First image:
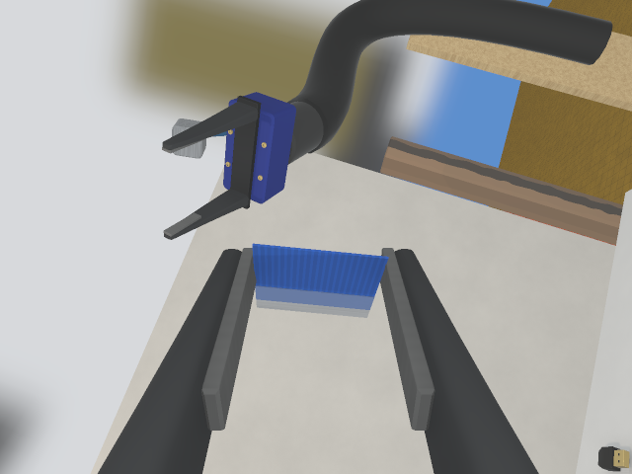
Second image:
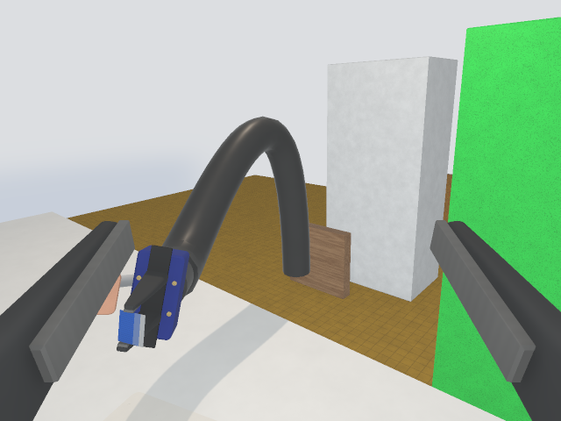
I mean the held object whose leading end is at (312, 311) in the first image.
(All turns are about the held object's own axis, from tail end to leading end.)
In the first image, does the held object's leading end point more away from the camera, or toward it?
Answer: away

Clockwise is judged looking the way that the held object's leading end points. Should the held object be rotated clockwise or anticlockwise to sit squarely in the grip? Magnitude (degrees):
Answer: anticlockwise, 4°
